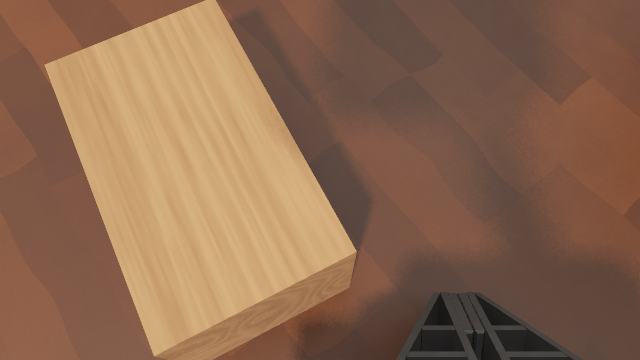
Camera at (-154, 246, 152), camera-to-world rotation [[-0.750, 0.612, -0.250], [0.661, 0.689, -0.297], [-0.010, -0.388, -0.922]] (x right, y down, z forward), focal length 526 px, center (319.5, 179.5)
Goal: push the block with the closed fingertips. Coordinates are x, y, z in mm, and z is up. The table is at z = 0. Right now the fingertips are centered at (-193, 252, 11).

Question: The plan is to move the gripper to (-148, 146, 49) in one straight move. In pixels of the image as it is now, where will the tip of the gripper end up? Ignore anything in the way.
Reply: (22, 71)

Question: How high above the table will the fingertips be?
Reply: 49 mm

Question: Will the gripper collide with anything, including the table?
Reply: Yes
